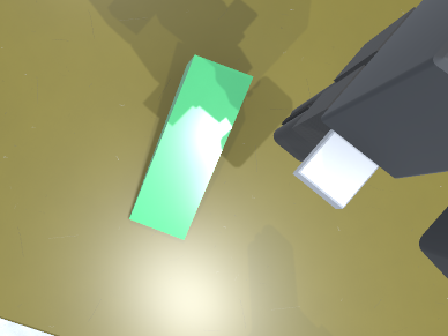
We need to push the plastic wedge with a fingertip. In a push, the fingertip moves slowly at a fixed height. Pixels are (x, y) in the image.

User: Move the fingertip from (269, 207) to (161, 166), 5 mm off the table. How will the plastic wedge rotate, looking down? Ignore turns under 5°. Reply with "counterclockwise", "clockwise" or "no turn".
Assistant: clockwise
